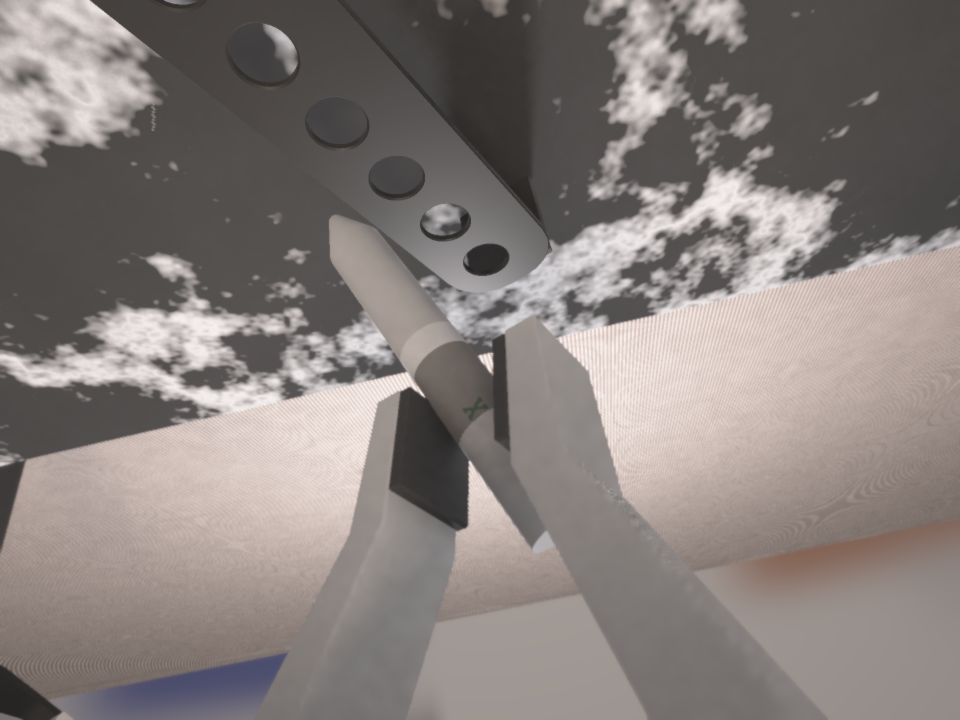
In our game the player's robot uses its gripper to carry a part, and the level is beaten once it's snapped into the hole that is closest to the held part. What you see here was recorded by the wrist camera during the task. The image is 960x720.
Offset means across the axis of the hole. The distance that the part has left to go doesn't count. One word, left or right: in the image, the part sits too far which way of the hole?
left

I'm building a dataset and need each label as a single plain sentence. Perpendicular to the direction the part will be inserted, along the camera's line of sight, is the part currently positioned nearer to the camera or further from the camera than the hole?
It is positioned further from the camera.

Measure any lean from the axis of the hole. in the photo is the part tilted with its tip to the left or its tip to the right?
left

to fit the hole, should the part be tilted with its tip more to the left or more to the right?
right

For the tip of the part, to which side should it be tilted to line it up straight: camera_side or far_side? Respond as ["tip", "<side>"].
["tip", "camera_side"]

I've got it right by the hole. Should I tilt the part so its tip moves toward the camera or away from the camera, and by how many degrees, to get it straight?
Tip toward the camera, 7°

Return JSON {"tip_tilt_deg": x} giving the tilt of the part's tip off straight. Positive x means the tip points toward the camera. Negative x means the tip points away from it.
{"tip_tilt_deg": -7}
